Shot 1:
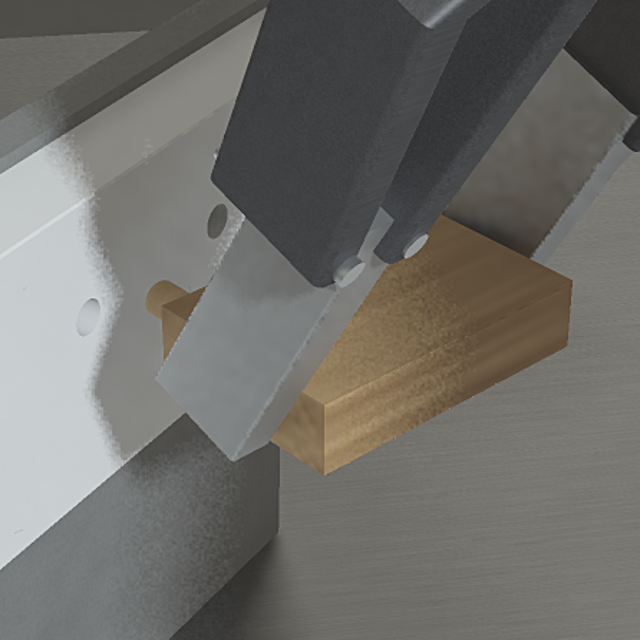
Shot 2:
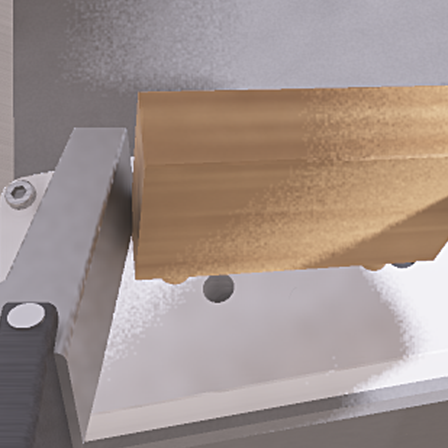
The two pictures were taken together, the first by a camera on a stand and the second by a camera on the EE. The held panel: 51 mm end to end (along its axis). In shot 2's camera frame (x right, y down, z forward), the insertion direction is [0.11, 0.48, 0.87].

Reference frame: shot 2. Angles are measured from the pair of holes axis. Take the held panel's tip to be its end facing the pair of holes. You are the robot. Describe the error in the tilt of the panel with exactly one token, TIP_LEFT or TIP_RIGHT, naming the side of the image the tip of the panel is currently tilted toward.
TIP_LEFT
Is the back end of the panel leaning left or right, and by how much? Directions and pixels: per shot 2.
Right, 16°
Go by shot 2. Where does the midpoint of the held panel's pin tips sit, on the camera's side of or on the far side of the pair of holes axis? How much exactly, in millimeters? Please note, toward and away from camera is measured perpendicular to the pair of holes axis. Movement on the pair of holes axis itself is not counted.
3.4 mm to the camera's side
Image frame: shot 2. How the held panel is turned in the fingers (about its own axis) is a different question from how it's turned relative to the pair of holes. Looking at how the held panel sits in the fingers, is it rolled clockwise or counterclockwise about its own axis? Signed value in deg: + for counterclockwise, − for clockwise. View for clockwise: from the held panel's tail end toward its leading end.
+9
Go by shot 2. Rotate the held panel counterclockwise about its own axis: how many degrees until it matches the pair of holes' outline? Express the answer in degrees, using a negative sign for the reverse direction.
0
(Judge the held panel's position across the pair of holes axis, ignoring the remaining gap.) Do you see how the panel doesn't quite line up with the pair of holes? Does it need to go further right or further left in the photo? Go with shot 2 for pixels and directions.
It needs to go further right.
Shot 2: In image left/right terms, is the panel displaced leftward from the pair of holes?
Yes
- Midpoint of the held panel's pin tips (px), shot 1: (246,257)
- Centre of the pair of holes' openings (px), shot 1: (155,267)
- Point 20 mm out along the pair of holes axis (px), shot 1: (250,300)
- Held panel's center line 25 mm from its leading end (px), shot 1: (343,312)
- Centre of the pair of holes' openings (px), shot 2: (310,270)
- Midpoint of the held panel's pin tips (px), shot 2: (275,263)
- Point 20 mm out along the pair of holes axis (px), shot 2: (300,229)
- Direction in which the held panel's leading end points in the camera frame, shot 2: [-0.18, 0.48, 0.86]
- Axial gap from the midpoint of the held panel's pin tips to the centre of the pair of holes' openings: 15.3 mm
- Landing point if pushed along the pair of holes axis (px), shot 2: (284,293)
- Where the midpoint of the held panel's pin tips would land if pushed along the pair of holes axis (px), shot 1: (174,233)
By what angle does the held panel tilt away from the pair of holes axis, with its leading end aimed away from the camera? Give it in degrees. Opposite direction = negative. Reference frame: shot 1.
+15
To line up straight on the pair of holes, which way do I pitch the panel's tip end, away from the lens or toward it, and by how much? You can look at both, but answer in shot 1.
Toward the lens, 15°
